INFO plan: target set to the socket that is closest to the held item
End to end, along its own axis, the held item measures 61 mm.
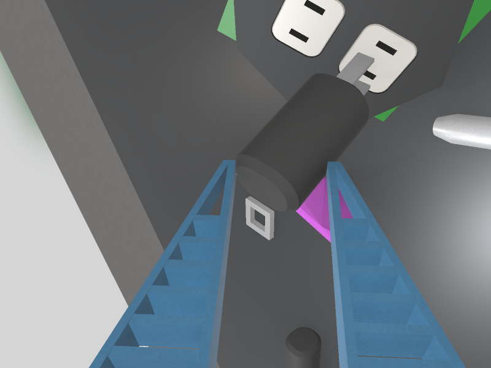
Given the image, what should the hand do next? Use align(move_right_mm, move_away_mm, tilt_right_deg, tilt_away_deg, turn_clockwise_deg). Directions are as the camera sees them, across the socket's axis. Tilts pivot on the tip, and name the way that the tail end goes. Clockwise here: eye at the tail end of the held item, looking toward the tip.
align(2.8, -2.6, 19, -9, 24)
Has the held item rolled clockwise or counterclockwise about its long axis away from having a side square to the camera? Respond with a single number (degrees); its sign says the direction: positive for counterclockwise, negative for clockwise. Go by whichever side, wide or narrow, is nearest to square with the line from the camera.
24.6
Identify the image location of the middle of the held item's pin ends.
(364, 70)
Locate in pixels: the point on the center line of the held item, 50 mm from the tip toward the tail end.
(282, 165)
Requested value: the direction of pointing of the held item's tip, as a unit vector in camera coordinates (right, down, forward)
[0.62, -0.69, 0.37]
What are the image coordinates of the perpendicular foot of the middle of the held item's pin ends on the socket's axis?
(374, 65)
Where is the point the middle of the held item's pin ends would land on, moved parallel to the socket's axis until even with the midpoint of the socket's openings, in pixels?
(366, 65)
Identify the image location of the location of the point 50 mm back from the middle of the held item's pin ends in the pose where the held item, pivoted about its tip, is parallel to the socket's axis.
(333, 172)
